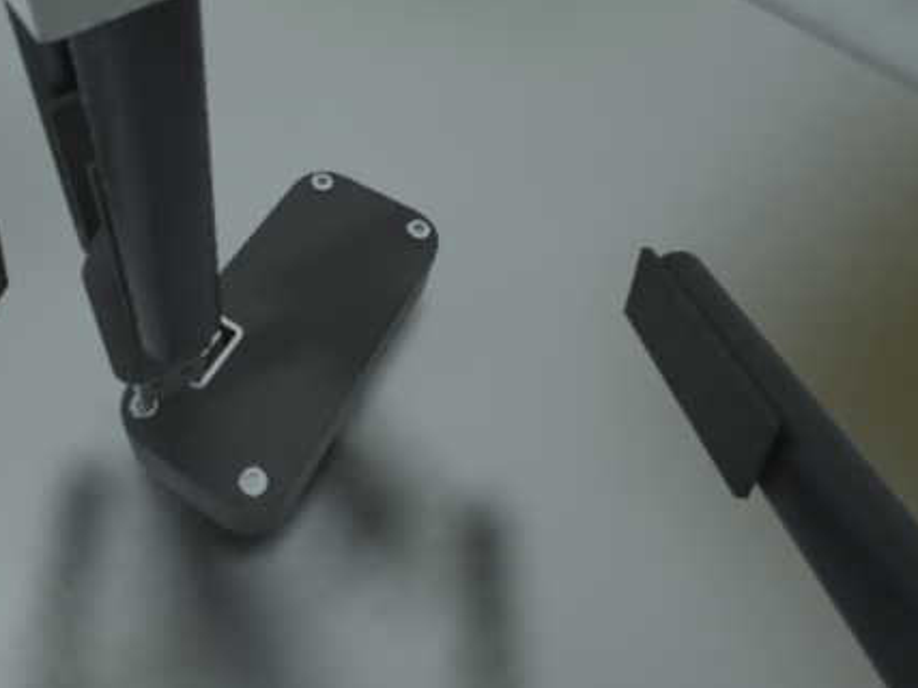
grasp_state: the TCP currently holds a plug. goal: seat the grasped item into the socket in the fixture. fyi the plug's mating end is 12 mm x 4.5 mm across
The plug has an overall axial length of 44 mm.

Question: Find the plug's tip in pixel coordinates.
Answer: (169, 381)
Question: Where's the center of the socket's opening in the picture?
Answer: (207, 350)
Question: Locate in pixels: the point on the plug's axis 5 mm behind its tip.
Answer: (166, 368)
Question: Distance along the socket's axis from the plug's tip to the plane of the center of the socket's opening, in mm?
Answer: 5 mm
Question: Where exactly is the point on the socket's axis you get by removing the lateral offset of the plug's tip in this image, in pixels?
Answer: (206, 337)
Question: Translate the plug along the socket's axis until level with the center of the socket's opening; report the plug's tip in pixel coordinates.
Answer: (171, 393)
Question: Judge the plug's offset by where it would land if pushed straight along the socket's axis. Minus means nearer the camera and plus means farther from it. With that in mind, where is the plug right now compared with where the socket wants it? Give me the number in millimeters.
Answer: -7 mm
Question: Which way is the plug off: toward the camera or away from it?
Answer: Toward the camera, 7 mm.
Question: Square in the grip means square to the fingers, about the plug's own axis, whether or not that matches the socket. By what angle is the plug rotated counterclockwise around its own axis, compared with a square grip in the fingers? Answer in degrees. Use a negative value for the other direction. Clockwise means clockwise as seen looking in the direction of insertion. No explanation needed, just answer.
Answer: -4
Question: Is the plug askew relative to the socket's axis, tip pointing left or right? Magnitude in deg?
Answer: 0°
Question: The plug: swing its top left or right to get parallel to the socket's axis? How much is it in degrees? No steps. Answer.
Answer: 0°
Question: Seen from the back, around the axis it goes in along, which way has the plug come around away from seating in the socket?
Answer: Clockwise
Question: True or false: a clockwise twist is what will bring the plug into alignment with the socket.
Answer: False
